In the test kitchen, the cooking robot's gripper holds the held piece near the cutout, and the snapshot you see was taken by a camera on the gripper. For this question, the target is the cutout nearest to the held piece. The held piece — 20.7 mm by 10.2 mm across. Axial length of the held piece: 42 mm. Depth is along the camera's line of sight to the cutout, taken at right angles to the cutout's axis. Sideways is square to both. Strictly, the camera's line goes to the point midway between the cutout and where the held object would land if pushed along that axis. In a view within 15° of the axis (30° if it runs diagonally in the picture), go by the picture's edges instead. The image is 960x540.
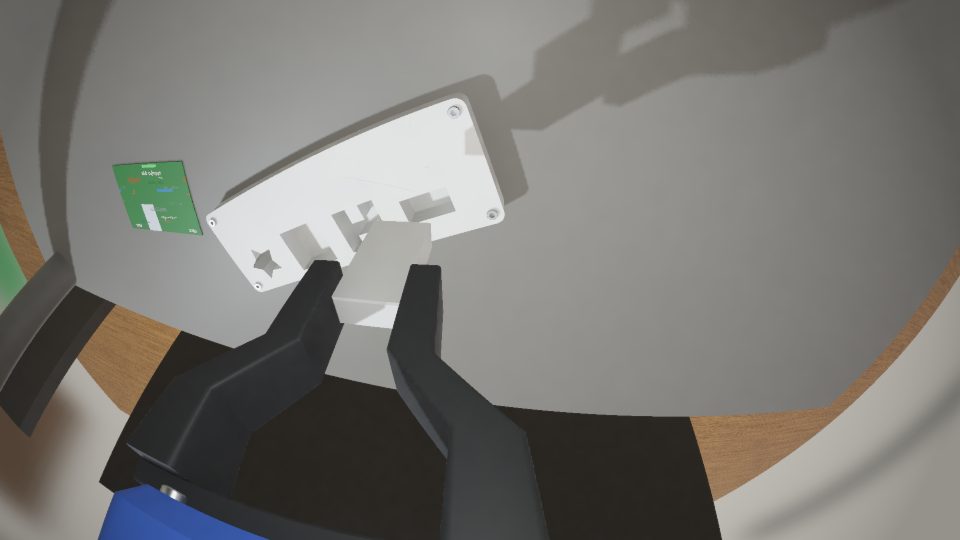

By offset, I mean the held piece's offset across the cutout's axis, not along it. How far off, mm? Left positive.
5 mm

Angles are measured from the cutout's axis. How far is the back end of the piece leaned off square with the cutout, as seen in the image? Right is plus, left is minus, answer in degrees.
-2°

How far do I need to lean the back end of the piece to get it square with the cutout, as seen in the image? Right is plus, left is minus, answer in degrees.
2°

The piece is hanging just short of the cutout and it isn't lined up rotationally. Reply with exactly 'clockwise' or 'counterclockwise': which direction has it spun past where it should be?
clockwise

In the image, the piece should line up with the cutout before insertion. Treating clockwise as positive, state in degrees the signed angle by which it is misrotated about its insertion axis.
+20°

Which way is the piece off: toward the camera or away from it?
Toward the camera, 7 mm.

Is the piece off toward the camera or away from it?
toward

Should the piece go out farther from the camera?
Yes
